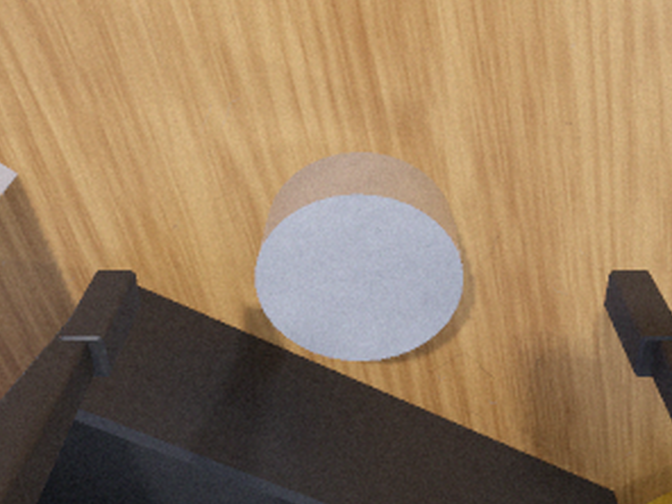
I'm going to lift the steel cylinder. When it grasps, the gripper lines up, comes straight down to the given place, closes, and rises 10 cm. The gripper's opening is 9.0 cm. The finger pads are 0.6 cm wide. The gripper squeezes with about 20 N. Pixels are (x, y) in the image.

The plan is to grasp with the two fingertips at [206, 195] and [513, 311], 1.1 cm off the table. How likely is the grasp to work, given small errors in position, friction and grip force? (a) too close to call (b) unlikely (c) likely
c
